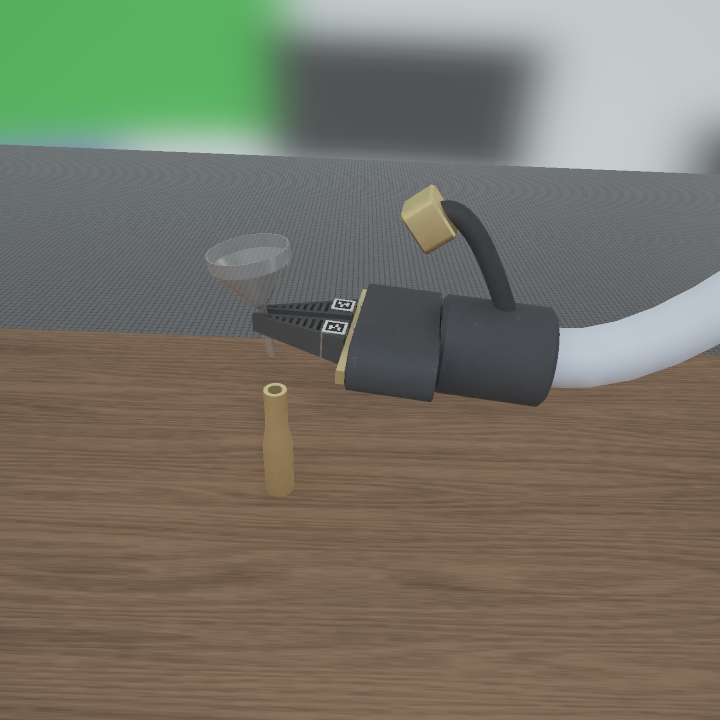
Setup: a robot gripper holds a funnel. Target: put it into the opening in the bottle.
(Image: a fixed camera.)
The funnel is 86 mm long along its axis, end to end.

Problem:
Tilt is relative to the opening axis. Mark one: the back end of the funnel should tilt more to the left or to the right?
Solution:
right

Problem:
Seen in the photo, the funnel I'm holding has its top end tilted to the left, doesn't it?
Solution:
Yes

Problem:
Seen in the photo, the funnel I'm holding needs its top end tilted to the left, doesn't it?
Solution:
No

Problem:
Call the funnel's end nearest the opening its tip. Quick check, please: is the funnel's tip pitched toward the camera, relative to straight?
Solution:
Yes
